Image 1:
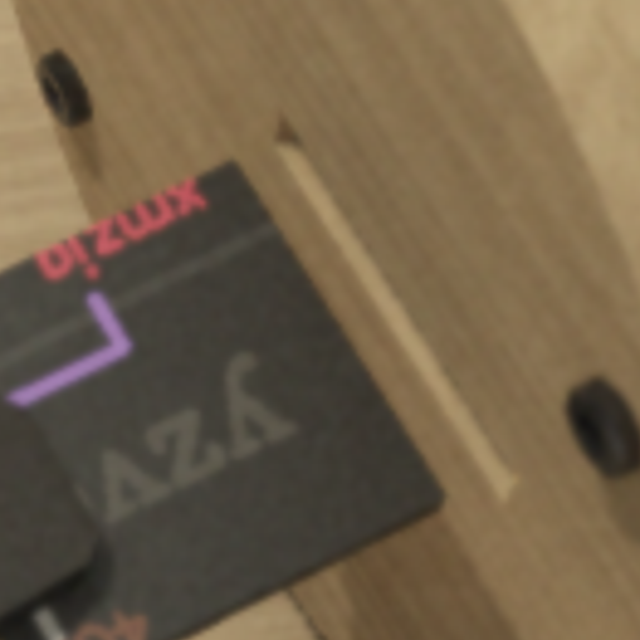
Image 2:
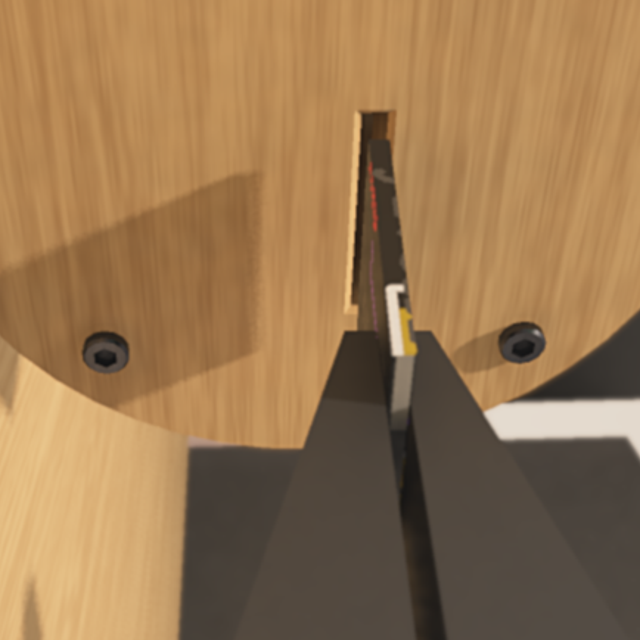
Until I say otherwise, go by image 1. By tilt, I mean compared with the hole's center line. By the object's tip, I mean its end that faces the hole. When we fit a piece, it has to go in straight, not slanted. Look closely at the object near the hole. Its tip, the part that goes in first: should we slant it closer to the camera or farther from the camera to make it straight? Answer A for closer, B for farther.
B
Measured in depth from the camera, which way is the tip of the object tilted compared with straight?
Toward the camera
